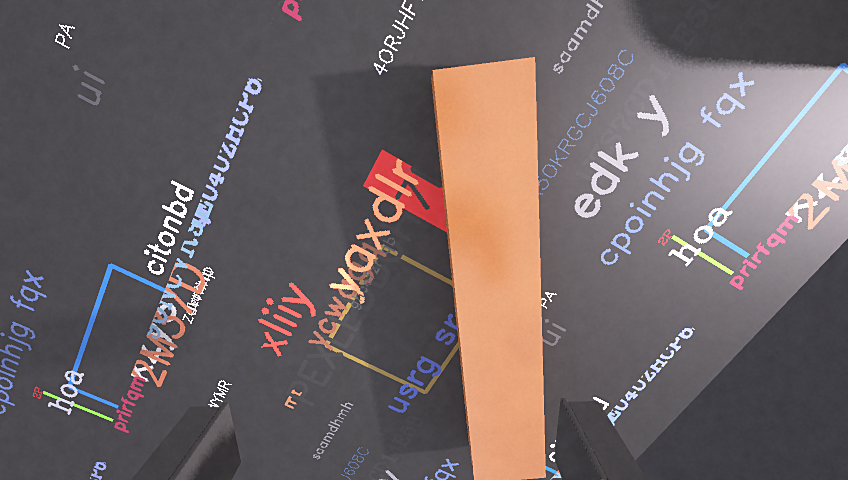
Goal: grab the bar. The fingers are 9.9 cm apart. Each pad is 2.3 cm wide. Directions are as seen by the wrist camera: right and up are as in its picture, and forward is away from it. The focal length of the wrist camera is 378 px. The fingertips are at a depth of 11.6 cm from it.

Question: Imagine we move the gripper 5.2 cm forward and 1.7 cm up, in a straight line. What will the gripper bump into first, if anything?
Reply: Nothing
